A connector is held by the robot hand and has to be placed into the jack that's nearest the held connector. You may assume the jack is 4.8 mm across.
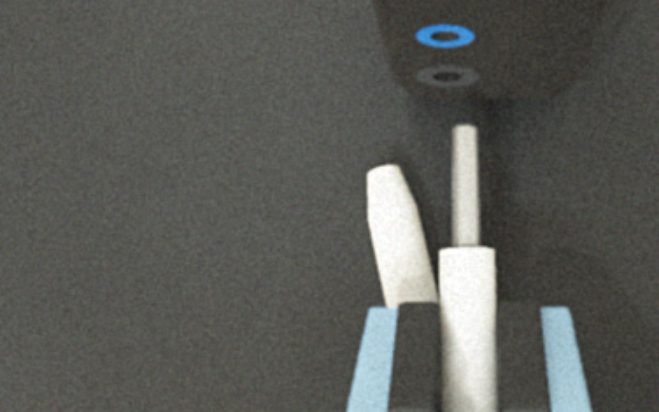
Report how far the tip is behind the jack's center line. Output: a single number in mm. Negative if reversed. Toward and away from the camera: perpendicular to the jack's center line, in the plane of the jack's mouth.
-0.2
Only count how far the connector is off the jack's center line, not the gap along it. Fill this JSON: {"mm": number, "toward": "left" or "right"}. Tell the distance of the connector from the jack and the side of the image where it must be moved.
{"mm": 2.7, "toward": "left"}
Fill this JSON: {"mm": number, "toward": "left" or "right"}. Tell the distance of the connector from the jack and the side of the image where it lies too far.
{"mm": 2.7, "toward": "right"}
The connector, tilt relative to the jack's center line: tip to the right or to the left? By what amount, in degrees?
Left, 1.2°
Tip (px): [464, 125]
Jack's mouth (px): [447, 76]
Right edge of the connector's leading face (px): [474, 125]
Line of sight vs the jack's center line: 71.5°
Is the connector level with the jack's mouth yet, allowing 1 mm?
No
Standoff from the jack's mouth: 7.9 mm
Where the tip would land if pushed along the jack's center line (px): [465, 76]
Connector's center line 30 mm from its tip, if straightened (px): [464, 343]
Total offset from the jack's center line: 2.7 mm
